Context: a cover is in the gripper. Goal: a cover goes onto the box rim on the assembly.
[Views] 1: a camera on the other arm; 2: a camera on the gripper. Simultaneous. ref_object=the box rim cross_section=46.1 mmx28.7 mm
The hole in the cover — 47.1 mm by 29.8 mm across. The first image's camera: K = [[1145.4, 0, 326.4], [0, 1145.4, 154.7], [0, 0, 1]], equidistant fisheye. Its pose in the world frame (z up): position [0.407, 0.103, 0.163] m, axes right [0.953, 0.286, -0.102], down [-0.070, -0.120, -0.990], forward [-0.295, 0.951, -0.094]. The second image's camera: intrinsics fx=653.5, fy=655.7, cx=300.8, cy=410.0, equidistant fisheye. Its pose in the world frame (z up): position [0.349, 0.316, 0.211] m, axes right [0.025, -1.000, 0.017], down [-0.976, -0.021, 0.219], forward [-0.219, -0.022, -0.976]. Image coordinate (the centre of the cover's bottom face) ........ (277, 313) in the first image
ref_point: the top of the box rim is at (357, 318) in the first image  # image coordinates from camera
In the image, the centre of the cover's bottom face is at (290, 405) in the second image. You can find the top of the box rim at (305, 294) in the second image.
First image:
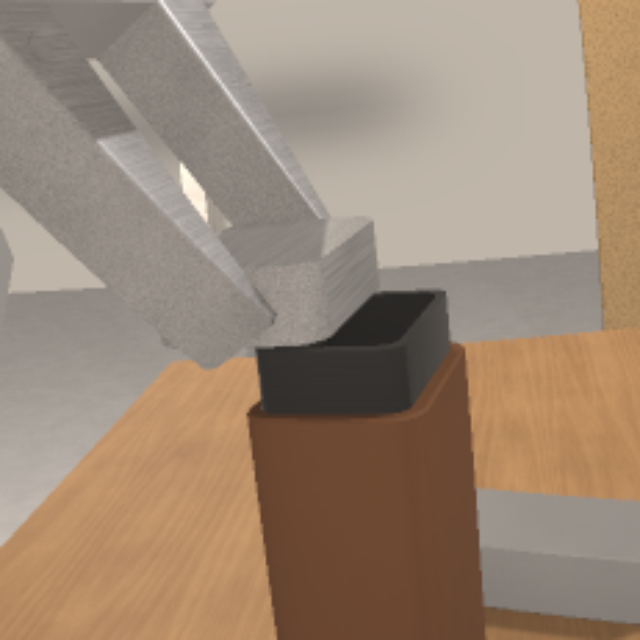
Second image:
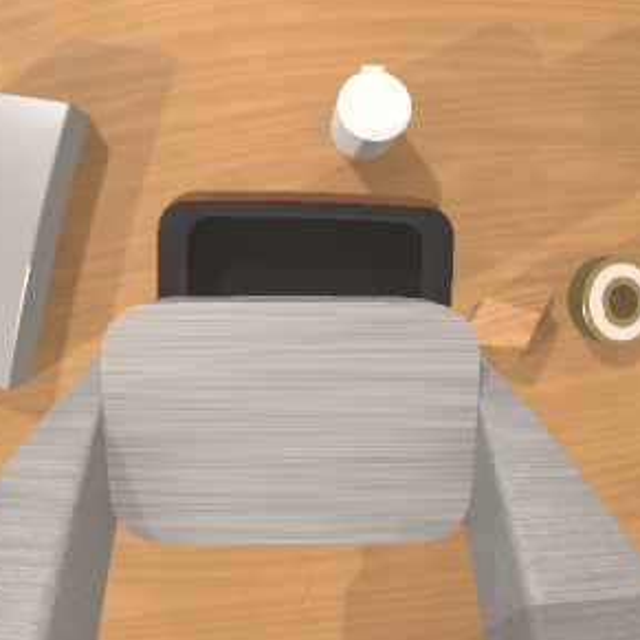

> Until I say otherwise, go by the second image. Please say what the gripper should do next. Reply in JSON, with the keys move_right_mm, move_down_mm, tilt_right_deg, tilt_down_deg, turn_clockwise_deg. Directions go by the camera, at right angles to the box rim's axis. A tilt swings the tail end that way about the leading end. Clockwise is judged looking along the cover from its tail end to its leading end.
{"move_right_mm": 2.4, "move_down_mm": -17.2, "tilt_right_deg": 0, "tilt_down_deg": 0, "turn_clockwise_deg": 1}

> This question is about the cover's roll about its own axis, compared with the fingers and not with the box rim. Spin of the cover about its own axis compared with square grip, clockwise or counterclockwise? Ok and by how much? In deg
0°
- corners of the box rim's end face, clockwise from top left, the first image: (248, 352), (321, 293), (449, 288), (401, 349)
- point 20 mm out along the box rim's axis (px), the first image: (346, 219)
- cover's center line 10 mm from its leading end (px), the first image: (271, 265)
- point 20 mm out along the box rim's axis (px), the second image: (309, 301)
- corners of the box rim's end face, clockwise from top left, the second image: (159, 200), (455, 209), (446, 389), (158, 383)
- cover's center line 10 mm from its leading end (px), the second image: (290, 420)
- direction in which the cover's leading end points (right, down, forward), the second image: [-0.02, -0.23, 0.97]
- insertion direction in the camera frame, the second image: [-0.02, -0.22, 0.98]
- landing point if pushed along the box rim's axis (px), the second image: (290, 403)
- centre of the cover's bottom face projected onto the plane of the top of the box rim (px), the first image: (277, 318)

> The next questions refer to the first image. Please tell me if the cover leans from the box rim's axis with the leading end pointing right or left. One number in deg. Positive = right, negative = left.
0
